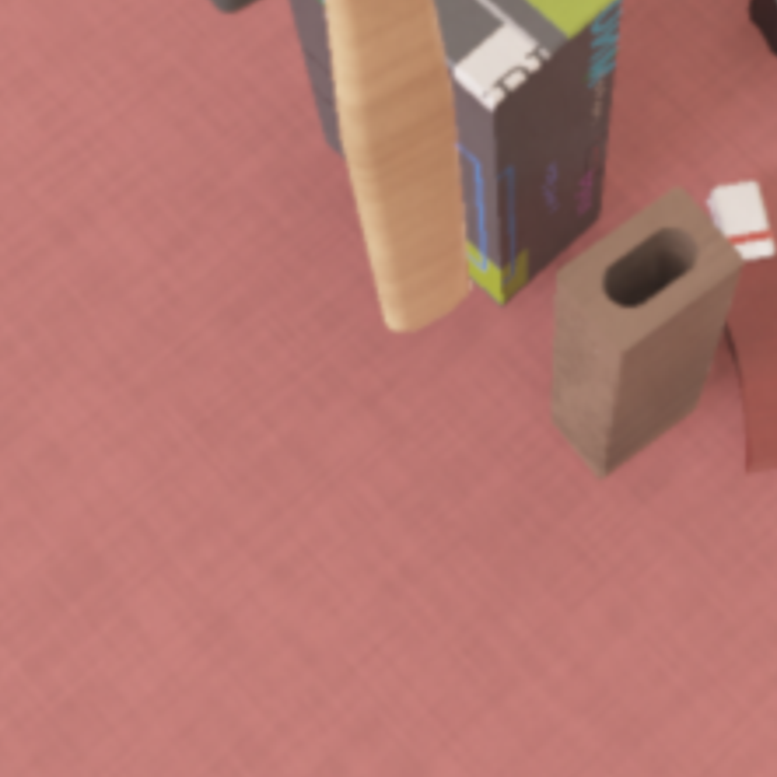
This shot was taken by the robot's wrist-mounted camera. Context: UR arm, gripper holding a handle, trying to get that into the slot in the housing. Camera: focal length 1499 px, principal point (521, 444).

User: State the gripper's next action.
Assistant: Turn the handle 6 degrees counterclockwise, as seen from its top. Shift the handle 31.9 mm right and 12.0 mm to the far side. Then push it straight in.
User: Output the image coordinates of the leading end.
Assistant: (429, 312)
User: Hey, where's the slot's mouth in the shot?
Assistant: (650, 267)
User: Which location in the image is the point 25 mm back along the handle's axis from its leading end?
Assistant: (416, 234)
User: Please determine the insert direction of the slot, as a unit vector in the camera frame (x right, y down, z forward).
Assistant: [0.01, 0.31, 0.95]
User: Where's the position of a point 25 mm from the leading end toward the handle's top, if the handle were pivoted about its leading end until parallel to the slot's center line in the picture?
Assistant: (416, 234)
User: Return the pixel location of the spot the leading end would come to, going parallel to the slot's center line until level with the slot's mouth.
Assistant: (433, 337)
